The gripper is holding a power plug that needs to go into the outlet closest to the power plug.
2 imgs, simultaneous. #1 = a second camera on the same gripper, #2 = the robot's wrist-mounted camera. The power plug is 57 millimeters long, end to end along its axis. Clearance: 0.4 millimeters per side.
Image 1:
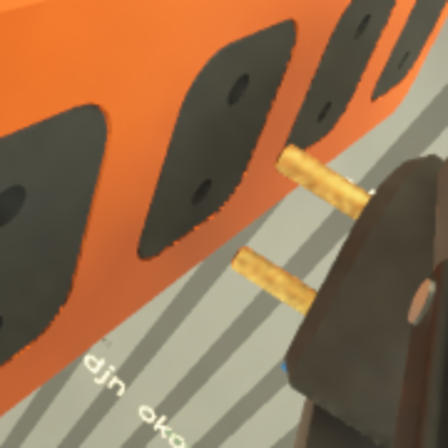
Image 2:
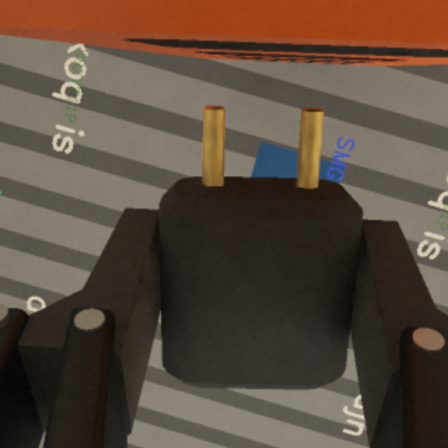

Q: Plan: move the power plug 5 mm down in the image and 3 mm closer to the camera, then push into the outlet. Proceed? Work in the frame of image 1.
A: No. That move goes the wrong way. Turn the power plug 7° counterclockwise, as seen from its back end. Move the power plug 5 mm up in the image and 3 mm closer to the camera. Then push it straight in.

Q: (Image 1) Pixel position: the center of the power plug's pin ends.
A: (258, 207)

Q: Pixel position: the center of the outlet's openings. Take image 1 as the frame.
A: (219, 143)

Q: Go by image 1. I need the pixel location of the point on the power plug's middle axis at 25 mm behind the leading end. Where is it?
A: (396, 296)

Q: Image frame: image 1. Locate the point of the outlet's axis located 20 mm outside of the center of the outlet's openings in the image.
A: (330, 218)

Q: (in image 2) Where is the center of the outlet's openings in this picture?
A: (297, 56)

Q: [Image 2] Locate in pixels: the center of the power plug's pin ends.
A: (263, 107)

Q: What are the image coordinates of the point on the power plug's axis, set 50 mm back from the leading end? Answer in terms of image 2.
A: (253, 338)

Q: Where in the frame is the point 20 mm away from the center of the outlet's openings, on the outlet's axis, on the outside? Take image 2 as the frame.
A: (289, 164)

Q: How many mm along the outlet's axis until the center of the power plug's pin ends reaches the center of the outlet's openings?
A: 9 mm

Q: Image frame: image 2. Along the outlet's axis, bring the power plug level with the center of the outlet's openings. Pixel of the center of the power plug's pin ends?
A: (266, 55)

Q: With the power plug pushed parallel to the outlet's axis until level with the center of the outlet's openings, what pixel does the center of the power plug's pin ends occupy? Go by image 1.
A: (208, 173)
